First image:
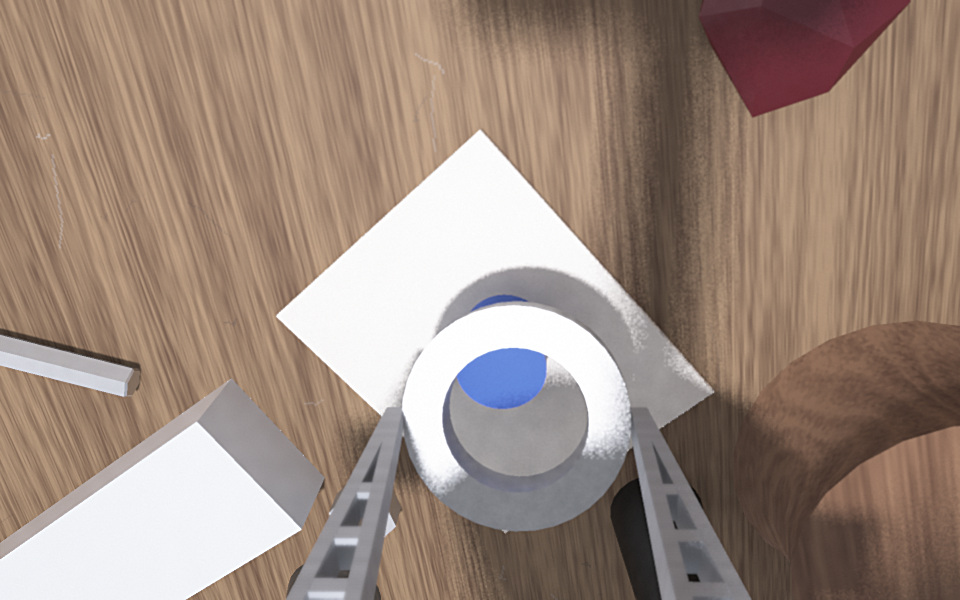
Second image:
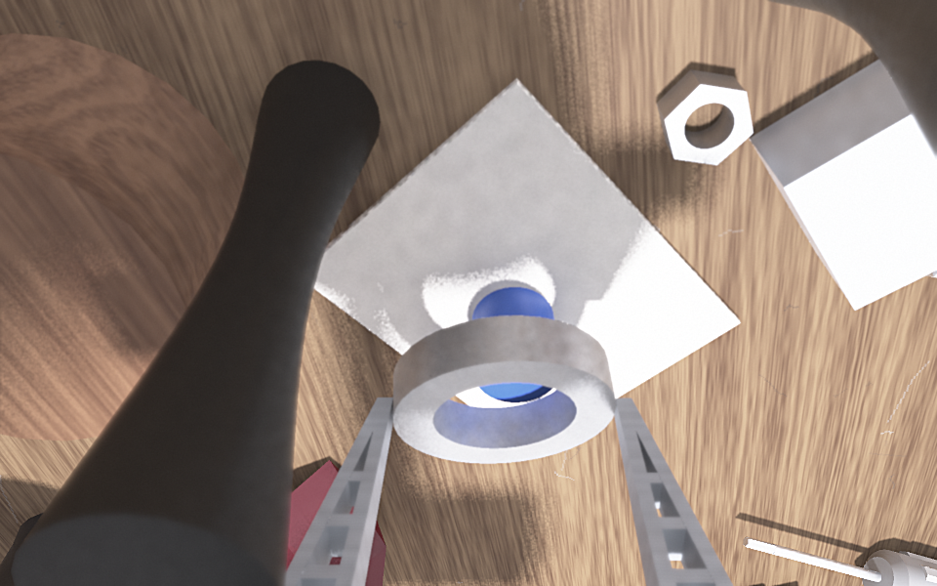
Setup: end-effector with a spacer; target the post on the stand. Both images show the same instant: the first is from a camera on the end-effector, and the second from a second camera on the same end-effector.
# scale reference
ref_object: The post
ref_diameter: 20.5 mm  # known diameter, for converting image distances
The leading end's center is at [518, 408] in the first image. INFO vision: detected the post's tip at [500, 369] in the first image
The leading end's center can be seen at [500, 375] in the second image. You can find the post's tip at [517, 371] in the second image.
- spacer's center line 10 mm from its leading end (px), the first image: [514, 419]
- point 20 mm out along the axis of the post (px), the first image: [495, 416]
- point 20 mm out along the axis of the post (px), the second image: [523, 437]
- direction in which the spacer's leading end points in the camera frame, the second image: [-0.06, -0.81, 0.59]
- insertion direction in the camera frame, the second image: [-0.01, -0.60, 0.80]
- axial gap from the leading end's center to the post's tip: 7.0 mm
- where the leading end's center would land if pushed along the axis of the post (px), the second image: [499, 353]
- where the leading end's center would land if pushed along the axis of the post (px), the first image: [519, 392]
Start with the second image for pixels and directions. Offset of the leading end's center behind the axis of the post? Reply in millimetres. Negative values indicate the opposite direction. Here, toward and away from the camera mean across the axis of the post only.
-6.0
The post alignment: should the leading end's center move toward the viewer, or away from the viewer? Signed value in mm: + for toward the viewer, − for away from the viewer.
-6.0
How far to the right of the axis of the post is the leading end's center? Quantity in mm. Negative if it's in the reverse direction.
-3.8
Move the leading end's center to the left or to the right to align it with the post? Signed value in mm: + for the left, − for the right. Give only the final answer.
-3.8
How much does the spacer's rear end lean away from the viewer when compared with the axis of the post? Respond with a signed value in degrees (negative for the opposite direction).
17
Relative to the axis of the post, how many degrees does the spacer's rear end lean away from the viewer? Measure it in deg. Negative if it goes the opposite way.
17
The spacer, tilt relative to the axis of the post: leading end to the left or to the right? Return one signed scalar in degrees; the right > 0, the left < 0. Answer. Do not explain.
-1
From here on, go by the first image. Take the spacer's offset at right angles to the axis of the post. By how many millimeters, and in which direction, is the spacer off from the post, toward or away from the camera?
5.3 mm away from the camera
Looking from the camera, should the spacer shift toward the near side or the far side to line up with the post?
Near side
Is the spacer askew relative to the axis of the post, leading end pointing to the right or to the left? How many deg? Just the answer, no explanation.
right, 4 degrees
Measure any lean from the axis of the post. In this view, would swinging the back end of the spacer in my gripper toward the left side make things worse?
Yes
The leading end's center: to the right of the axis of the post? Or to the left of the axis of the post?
right
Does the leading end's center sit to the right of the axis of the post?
yes
